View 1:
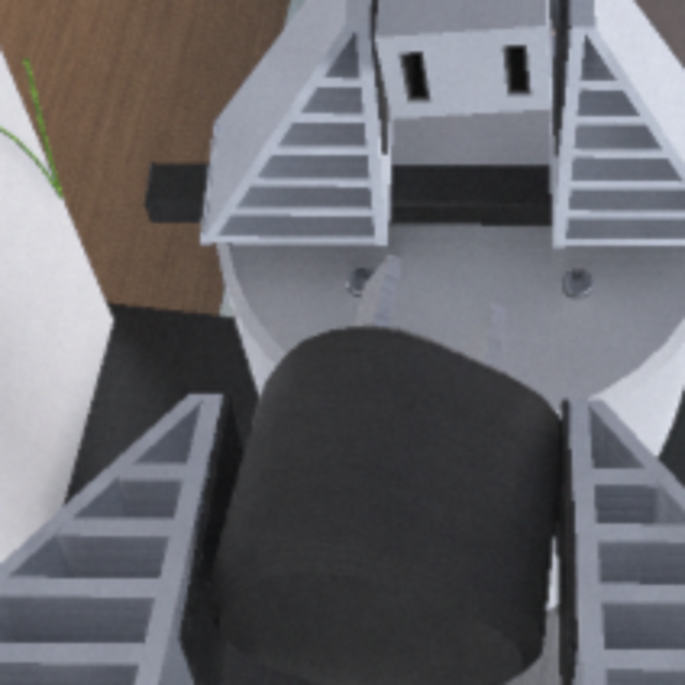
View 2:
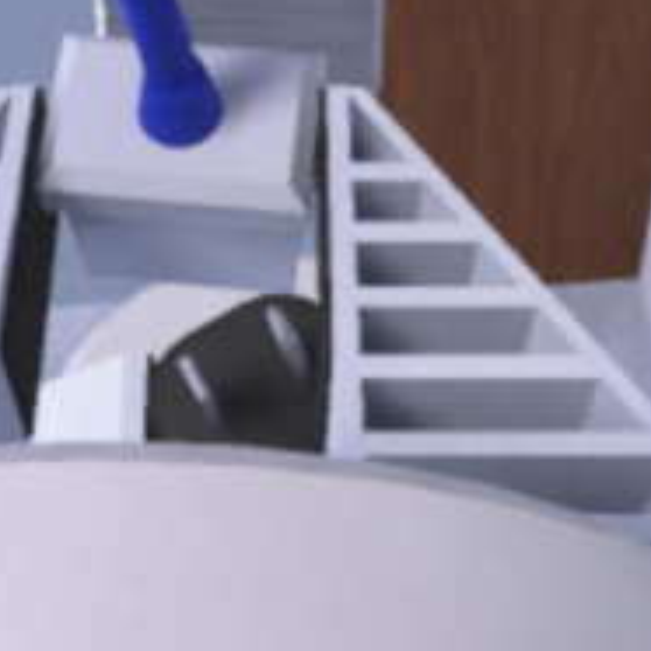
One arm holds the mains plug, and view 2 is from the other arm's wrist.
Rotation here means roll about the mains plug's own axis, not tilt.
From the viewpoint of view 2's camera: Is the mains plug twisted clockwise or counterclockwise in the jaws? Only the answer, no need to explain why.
Counterclockwise
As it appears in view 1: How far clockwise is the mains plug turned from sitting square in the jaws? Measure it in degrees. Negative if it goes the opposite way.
30
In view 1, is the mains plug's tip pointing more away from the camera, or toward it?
Away
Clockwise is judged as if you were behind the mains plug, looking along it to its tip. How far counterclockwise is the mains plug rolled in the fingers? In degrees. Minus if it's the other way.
-30
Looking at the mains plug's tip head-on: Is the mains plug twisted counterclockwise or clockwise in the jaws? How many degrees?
Counterclockwise, 30°
